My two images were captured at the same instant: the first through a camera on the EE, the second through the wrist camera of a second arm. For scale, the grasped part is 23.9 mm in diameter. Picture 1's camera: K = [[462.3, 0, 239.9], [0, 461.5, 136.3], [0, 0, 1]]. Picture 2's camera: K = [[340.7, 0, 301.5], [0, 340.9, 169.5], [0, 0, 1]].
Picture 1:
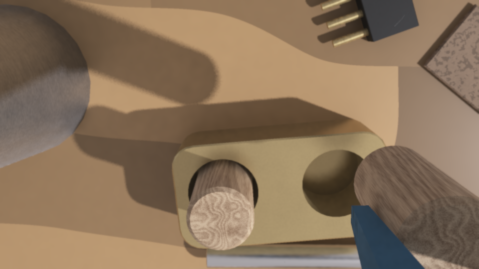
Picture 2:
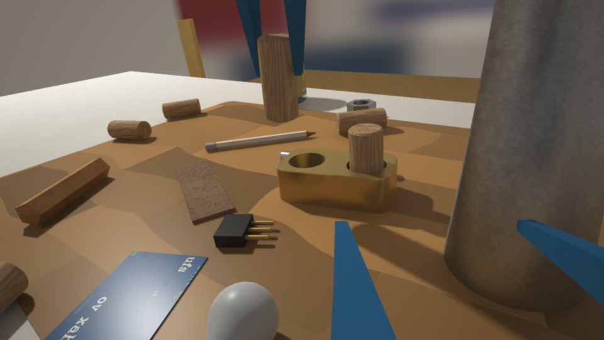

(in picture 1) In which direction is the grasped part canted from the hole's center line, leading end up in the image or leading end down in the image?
Down
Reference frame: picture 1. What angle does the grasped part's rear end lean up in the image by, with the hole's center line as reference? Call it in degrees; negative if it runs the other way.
3
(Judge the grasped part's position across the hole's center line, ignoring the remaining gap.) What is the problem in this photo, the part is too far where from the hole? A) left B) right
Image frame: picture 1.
B
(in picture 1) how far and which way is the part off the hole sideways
8.6 mm right
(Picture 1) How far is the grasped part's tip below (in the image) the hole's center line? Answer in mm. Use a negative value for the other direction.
-13.9
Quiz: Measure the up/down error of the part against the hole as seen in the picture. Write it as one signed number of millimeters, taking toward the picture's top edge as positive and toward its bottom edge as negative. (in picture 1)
+13.9 mm
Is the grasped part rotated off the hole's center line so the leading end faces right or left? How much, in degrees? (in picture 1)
Right, 4°
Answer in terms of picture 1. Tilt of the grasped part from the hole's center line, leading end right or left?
Right
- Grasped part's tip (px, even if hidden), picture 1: [391, 181]
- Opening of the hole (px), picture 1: [337, 183]
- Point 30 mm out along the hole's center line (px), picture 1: [355, 212]
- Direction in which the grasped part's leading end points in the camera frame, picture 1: [0.08, -0.18, 0.98]
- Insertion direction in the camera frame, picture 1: [0.00, -0.23, 0.97]
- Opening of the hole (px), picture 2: [306, 160]
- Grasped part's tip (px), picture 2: [282, 117]
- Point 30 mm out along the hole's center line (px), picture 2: [303, 122]
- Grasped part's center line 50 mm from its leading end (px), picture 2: [275, 42]
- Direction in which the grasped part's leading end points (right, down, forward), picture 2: [0.05, 0.87, 0.50]
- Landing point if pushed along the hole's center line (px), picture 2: [288, 166]
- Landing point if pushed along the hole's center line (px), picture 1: [361, 150]
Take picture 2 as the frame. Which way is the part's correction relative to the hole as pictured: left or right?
Right
